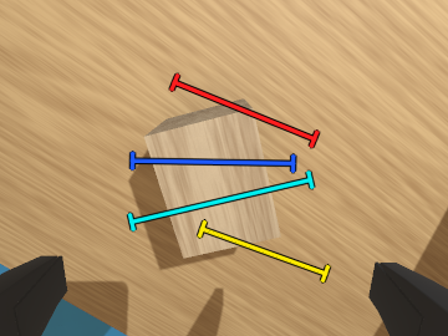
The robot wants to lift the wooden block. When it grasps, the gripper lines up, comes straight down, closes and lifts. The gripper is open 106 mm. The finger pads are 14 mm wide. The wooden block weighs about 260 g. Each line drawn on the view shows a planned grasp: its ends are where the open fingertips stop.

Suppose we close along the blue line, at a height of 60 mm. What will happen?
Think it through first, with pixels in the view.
Open fingertips: [132, 160] and [293, 163]
Way in: clear.
The fingers overlap it by 25 mm from their tips.
Width at the pads: 70 mm
Once gripped, the pads press on it about 15° from head-on.
Weight: about 260 g
Center of mass: [216, 170], 10 mm horizontally from the middle of where it's gripped
The pads can hold that.
Answer: It's held firmly, and lifts cleanly.
